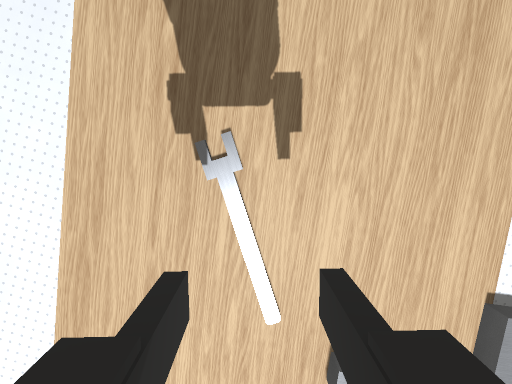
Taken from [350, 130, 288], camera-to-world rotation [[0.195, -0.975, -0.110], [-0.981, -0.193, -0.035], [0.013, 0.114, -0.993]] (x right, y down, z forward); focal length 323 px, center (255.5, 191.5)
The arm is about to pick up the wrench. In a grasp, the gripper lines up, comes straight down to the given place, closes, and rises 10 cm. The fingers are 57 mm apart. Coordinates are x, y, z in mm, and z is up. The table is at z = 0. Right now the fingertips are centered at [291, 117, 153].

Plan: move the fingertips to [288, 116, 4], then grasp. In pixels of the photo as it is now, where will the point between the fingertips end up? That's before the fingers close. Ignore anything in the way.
[253, 226]

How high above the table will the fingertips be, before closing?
4 mm

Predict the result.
It's held firmly, and lifts cleanly.
